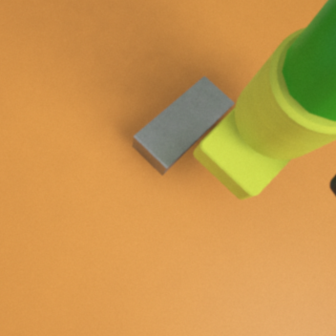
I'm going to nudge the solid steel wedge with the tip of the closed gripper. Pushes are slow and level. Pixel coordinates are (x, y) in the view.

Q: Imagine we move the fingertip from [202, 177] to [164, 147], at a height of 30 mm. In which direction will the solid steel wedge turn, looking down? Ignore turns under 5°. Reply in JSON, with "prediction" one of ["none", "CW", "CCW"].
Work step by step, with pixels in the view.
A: In the view, it goes mostly left.
The center of mass is at [175, 131]. Projected to the push's height, it's at [177, 127].
The push's line passes below the center of mass.
Pushing left, below the center of mass, turns it clockwise.
Answer: {"prediction": "CW"}
